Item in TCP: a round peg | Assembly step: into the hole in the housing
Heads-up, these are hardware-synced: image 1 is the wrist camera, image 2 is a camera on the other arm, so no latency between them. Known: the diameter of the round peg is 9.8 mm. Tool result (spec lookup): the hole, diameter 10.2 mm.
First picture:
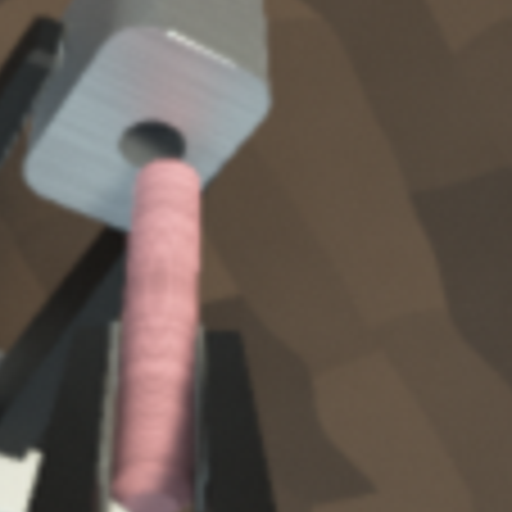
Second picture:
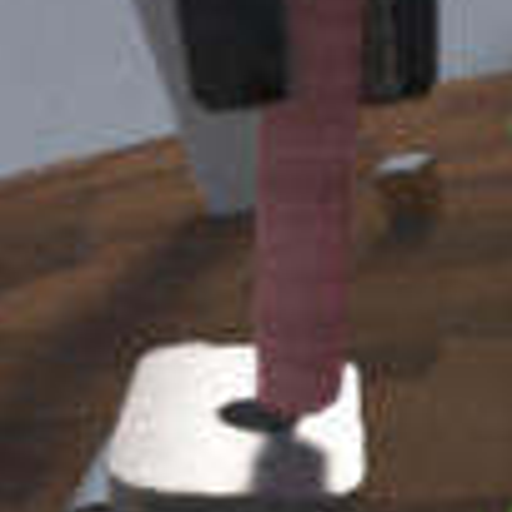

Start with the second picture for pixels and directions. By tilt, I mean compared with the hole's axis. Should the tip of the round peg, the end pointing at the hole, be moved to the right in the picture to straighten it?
No
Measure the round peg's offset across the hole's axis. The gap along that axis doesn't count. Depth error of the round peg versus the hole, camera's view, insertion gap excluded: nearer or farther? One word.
nearer
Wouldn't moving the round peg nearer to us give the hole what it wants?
No
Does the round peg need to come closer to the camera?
No.
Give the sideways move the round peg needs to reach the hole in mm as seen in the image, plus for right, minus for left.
-4 mm
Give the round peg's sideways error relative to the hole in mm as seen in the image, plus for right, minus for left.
+4 mm
